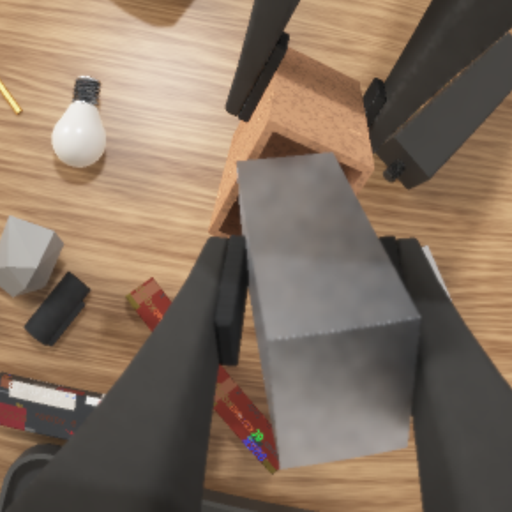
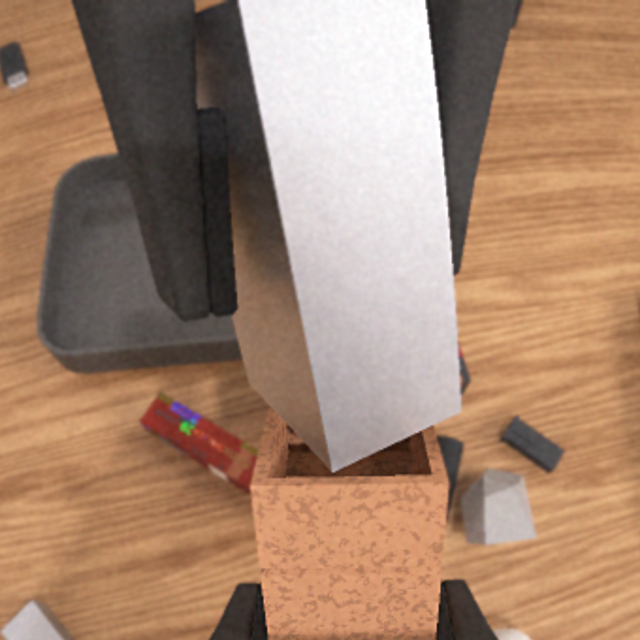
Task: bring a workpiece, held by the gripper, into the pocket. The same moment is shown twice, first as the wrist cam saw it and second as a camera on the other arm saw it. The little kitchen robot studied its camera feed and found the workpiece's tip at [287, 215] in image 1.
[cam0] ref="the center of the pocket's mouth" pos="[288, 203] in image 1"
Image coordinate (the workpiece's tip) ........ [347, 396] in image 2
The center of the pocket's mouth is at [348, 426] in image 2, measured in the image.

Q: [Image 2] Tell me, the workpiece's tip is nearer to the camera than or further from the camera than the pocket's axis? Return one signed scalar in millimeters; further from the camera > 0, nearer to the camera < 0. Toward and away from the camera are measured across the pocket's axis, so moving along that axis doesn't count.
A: -0.1

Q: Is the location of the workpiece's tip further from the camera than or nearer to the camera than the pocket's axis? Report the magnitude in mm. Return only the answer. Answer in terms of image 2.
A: nearer, 0.1 mm

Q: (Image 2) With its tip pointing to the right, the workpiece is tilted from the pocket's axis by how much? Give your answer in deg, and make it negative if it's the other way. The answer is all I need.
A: +7

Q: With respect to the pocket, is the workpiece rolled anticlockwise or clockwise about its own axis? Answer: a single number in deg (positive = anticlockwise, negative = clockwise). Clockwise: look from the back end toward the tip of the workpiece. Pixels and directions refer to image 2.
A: +29

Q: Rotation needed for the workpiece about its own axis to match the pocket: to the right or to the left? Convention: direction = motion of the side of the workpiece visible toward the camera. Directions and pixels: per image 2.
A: left

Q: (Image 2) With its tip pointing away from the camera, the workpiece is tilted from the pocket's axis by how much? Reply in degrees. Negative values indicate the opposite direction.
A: +9

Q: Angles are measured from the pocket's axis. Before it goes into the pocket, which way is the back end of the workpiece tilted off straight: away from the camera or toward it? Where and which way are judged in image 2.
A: The back end is tilted 9° toward the camera.

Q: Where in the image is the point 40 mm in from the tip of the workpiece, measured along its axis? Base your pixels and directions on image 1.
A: [343, 395]

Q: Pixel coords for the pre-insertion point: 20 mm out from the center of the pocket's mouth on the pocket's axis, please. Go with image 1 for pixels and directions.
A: [282, 281]

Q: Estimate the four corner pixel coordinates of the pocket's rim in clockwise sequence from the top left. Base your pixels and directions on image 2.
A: [284, 389], [411, 387], [432, 475], [266, 477]

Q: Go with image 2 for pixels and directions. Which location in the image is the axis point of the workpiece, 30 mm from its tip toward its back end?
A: [298, 115]

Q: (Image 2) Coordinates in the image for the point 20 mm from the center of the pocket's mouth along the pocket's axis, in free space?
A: [345, 245]

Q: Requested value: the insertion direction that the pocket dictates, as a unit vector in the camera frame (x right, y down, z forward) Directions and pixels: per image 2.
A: [0.02, 0.88, 0.48]

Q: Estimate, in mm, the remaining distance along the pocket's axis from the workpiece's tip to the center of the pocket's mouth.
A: 3.7 mm

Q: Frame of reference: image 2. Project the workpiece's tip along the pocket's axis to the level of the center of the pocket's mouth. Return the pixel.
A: [348, 426]

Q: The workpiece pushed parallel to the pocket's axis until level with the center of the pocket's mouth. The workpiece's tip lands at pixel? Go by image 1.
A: [288, 202]
